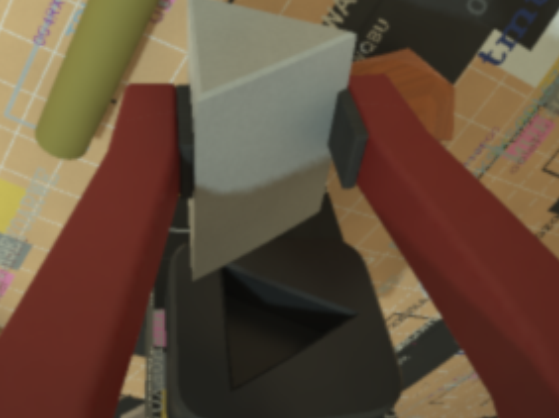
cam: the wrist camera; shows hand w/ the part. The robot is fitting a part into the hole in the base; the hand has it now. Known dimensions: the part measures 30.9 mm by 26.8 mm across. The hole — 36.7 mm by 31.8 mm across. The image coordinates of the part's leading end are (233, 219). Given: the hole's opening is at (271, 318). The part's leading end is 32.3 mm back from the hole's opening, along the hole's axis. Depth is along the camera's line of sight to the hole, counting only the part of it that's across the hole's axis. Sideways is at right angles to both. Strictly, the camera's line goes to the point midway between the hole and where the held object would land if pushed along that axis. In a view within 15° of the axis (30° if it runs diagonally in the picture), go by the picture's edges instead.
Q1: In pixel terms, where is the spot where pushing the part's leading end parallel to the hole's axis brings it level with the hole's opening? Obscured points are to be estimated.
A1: (211, 305)

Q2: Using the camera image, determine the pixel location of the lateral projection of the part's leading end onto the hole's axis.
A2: (304, 234)

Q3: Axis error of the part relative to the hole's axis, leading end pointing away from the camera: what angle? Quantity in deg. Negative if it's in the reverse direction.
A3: 5

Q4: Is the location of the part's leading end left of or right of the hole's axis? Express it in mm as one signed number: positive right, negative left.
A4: -14.8

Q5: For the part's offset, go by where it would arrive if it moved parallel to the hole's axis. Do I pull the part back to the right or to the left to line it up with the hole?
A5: right

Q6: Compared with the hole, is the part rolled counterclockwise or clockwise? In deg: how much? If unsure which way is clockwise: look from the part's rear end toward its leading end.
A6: 0 degrees

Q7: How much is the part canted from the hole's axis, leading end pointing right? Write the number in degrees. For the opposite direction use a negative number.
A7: 5

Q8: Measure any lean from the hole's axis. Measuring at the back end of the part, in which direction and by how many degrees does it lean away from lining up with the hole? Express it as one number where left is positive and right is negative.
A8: +5°
